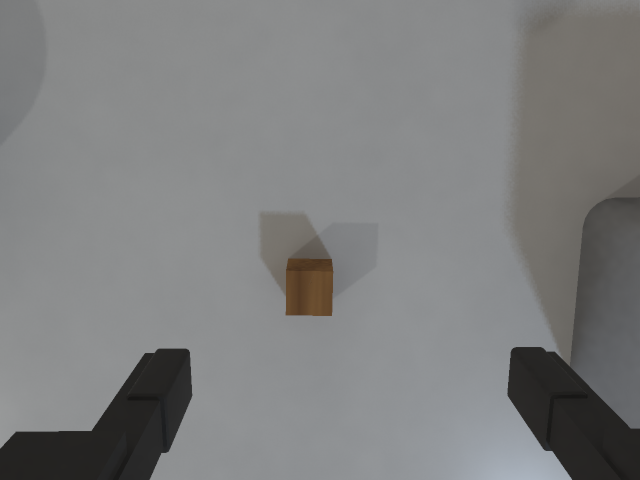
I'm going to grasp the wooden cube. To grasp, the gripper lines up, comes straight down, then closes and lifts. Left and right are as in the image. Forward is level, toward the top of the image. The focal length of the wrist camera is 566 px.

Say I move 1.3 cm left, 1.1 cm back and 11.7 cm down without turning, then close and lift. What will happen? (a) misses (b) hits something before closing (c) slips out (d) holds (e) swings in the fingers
d

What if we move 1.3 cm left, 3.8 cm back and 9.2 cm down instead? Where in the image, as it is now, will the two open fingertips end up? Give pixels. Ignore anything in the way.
[211, 357] and [406, 356]
